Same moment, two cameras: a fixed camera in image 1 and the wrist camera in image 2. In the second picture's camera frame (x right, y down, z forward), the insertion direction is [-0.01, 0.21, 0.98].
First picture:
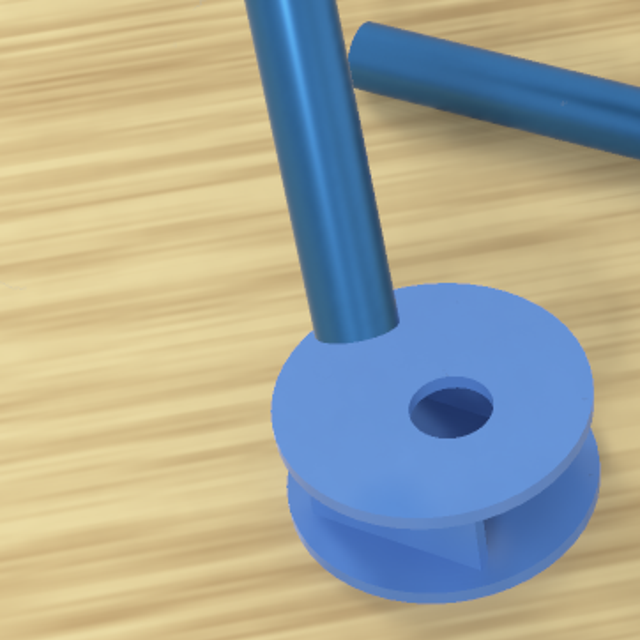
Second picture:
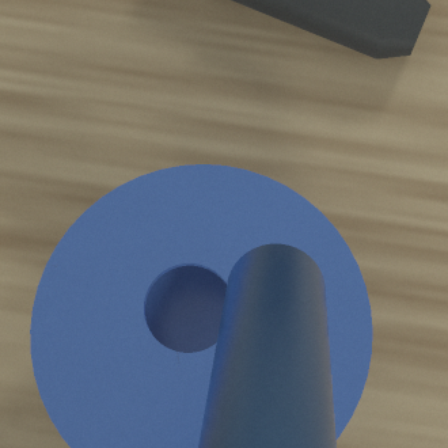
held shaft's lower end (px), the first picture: x=357, y=328
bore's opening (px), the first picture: x=451, y=407
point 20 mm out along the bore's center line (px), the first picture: x=440, y=330
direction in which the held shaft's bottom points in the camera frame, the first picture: [0.14, 0.92, 0.36]
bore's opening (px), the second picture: x=188, y=307
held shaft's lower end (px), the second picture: x=276, y=290
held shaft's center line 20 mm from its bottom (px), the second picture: x=273, y=339
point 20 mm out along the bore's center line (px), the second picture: x=182, y=293
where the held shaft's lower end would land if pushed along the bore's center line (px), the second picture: x=272, y=309
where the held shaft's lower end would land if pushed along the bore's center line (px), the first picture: x=374, y=428

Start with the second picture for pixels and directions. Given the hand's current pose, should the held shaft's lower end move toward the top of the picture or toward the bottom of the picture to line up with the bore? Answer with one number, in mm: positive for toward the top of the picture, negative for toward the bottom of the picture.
0.3

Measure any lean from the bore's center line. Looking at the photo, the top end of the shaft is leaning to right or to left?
left

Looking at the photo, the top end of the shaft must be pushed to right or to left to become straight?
right

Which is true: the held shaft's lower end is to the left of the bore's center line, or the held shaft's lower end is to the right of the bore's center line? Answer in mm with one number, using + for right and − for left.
14.6

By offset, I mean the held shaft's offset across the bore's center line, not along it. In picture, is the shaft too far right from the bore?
Yes

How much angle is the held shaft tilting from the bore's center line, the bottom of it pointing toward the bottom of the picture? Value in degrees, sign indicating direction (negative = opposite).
-26

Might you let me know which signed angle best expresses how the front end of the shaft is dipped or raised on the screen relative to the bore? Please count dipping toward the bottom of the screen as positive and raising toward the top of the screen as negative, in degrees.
-26°
